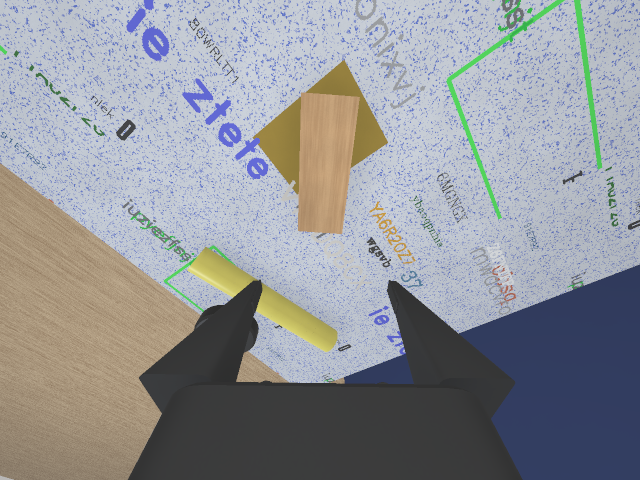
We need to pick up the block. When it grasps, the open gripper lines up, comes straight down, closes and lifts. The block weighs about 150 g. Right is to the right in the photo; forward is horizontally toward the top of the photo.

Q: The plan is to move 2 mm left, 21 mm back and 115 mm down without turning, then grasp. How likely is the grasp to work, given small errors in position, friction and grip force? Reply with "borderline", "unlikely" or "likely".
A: borderline
